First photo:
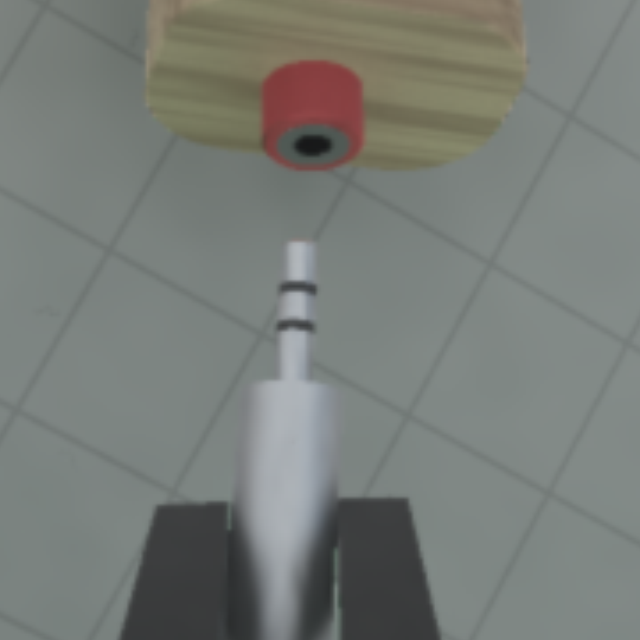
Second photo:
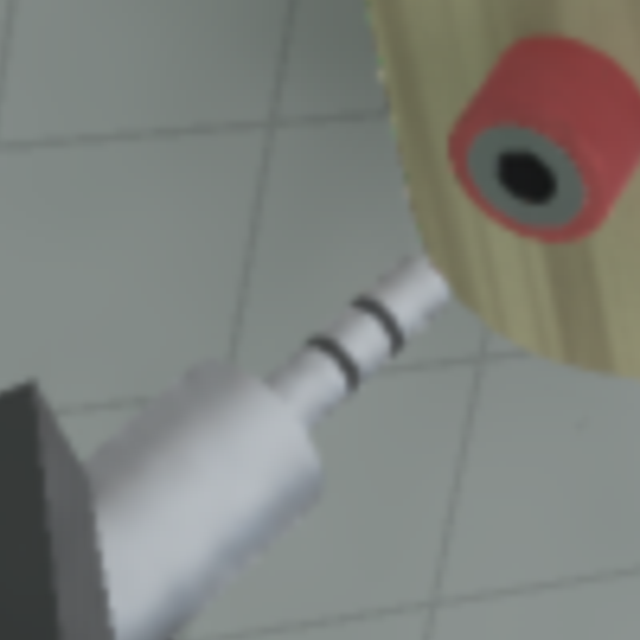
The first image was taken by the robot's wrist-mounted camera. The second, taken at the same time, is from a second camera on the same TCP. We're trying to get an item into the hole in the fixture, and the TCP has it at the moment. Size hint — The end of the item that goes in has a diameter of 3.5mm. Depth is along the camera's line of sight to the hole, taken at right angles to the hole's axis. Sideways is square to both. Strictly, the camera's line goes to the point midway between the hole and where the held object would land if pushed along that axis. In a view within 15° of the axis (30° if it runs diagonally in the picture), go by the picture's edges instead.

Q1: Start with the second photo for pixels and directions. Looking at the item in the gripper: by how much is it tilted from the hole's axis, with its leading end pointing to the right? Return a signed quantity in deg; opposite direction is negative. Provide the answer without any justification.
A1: 12

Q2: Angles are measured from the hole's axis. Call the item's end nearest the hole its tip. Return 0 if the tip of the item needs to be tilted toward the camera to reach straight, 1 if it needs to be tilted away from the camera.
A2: 1

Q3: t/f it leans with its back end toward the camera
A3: false

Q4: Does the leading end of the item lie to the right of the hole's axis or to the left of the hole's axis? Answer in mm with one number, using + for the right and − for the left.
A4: -1

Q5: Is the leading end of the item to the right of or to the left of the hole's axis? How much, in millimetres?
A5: Left, 1 mm
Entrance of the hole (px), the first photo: [313, 145]
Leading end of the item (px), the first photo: [300, 242]
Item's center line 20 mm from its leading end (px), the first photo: [288, 460]
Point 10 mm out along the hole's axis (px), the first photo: [314, 234]
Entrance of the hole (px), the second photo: [526, 176]
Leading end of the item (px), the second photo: [429, 278]
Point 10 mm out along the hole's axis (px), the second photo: [450, 291]
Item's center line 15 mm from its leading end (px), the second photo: [240, 448]
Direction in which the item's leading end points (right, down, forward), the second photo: [0.64, -0.46, 0.61]
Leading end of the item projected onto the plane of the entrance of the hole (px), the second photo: [509, 158]
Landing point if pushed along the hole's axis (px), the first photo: [299, 148]

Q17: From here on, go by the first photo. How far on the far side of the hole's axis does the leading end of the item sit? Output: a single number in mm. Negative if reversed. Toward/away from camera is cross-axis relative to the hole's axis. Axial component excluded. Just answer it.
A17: 0
